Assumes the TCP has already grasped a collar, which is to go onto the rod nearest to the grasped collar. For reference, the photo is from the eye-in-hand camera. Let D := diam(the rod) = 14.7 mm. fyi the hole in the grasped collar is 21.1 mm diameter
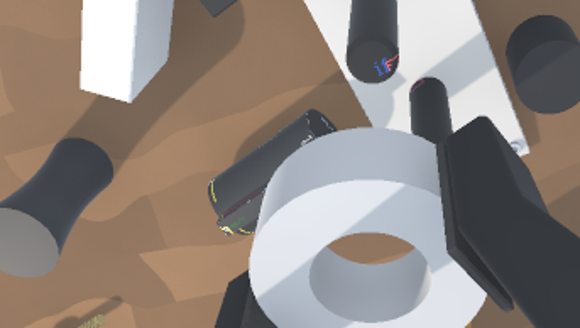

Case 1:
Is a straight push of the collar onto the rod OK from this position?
Yes. It's lined up and straight, so guide it straight on.
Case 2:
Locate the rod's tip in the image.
(372, 61)
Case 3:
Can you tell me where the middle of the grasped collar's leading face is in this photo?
(371, 222)
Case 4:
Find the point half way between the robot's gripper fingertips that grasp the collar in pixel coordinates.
(368, 233)
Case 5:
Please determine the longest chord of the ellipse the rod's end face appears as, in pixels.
42 px
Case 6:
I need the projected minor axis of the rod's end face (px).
39 px
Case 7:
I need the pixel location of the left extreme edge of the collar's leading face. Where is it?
(262, 219)
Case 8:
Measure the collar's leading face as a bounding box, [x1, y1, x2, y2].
[262, 126, 480, 300]
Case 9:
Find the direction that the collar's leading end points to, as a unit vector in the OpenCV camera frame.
[0.00, -0.64, 0.77]
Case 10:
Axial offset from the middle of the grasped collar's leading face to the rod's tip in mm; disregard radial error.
73 mm
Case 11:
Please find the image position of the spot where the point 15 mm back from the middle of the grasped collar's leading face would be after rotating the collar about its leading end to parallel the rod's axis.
(370, 275)
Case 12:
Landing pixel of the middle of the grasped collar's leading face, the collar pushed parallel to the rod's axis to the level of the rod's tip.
(375, 59)
